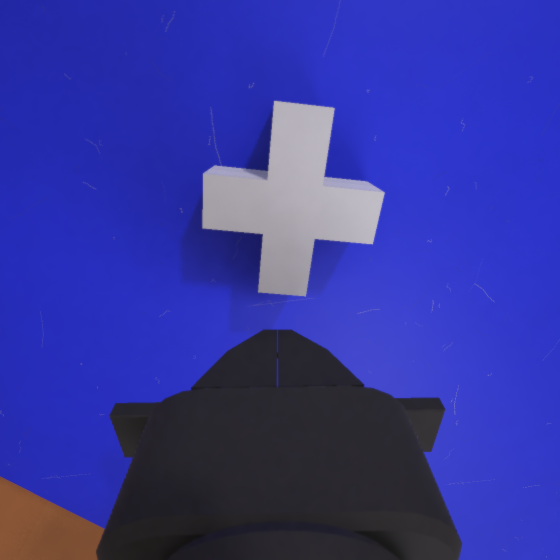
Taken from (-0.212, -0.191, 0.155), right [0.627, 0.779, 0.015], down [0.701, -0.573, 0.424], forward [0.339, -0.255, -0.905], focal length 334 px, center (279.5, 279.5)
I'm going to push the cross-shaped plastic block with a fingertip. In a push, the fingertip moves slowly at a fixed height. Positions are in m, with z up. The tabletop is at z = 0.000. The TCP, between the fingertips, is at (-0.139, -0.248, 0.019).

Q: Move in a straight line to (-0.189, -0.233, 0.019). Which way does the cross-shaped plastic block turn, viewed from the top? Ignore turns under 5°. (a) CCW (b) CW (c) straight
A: b

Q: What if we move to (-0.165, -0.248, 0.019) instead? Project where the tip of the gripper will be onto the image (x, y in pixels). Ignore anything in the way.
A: (241, 297)
